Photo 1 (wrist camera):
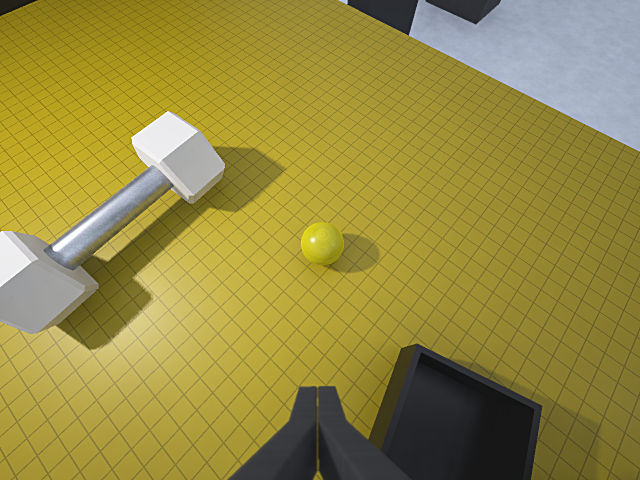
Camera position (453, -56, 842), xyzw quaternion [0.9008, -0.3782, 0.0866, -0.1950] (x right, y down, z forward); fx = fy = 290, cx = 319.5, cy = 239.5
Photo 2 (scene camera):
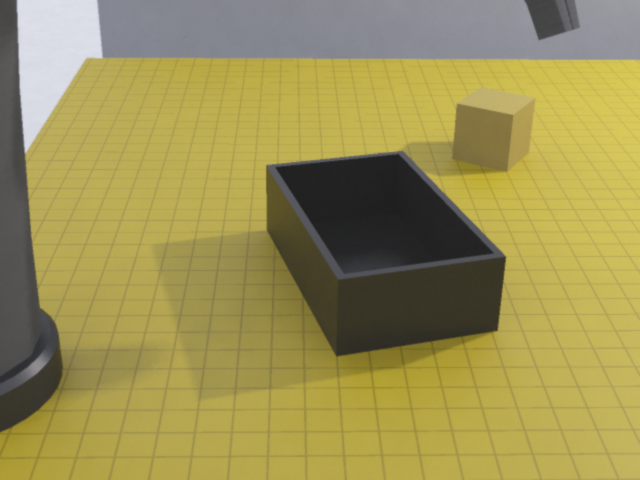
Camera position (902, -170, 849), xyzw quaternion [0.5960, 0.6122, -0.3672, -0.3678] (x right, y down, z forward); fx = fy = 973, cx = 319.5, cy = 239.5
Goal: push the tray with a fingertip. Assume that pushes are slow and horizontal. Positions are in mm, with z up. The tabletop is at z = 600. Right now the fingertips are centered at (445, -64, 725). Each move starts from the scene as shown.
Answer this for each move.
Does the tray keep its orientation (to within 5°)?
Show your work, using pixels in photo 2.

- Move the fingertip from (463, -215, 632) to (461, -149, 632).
Center of mass: (373, 251)
Path: (242, 220) to (373, 221)
The line of the push goes through the center of mass.
That leaves almost no lever to turn it.
Answer: Yes.

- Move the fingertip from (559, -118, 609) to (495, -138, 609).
Center of mass: (373, 251)
Path: (452, 372) to (397, 295)
The line of the push goes through the center of mass.
That leaves almost no lever to turn it.
Answer: Yes.

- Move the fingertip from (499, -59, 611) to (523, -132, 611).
Center of mass: (373, 251)
Path: (563, 298) to (412, 321)
Looking along the push, its line passes 64 mm left of the center of mass.
Pushing on the left turns it clockwise.
Answer: No.

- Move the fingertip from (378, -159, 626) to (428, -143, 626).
Center of mass: (373, 251)
Path: (352, 166) to (382, 203)
Looking along the push, its line passes 16 mm left of the center of mass.
Pushing on the left turns it clockwise.
Answer: No.

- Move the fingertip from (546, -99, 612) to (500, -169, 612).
Center of mass: (373, 251)
Path: (492, 350) to (332, 293)
Looking along the push, its line passes 43 mm left of the center of mass.
Pushing on the left turns it clockwise.
Answer: No.

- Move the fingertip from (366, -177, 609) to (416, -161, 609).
Center of mass: (373, 251)
Path: (320, 183) to (347, 221)
Looking along the push, its line passes 2 mm left of the center of mass.
That leaves almost no lever to turn it.
Answer: Yes.
